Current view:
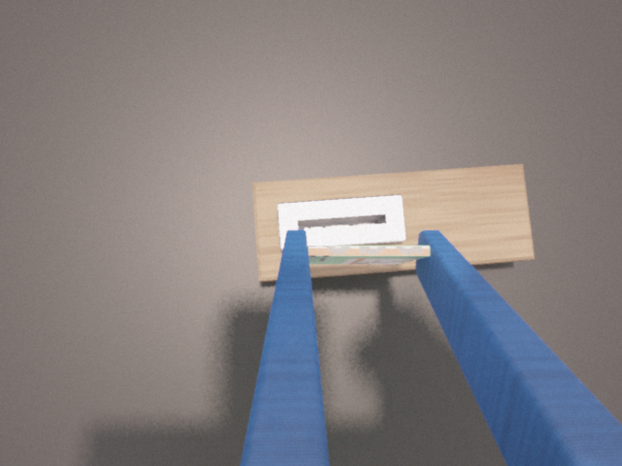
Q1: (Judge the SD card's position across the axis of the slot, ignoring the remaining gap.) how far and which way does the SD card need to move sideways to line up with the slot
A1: 1.1 mm left

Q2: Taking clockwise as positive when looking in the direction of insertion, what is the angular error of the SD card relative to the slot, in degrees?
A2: 4.5°

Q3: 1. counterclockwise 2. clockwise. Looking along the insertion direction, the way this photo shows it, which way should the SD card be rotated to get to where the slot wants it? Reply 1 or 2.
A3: 1

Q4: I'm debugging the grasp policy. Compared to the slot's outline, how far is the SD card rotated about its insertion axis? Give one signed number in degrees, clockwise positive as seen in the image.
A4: 4.5°

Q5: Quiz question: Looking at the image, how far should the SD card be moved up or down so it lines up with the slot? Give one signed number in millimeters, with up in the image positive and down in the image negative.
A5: +11.2 mm
